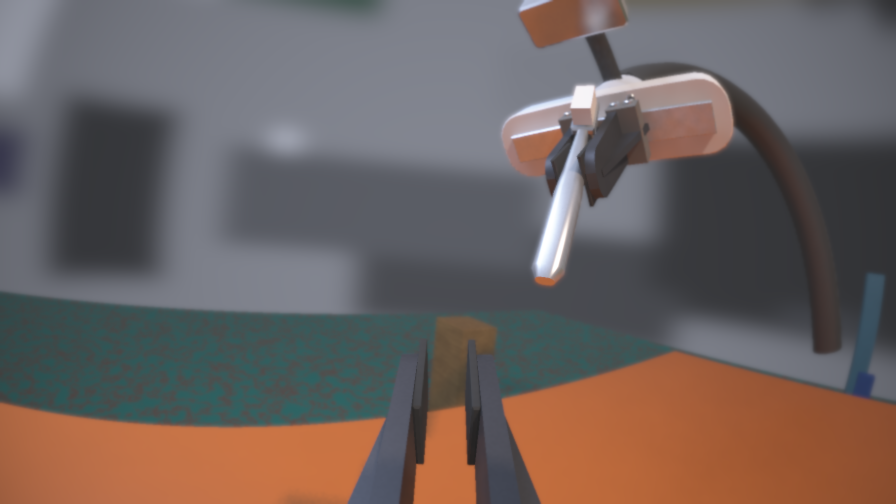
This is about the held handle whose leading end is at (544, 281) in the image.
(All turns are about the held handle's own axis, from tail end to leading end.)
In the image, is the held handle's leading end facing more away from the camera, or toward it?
Toward

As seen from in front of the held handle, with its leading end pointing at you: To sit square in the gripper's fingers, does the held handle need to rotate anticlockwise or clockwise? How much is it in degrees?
13° anticlockwise
